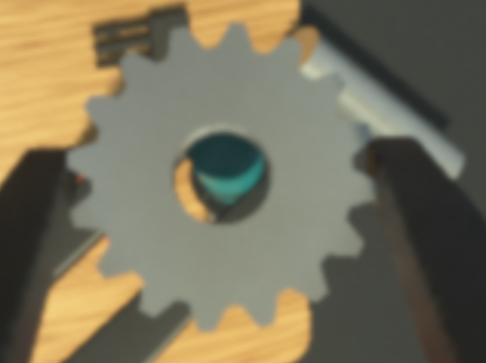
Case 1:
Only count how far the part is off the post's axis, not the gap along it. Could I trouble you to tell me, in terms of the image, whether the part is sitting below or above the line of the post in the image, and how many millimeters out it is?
Below, 6.3 mm
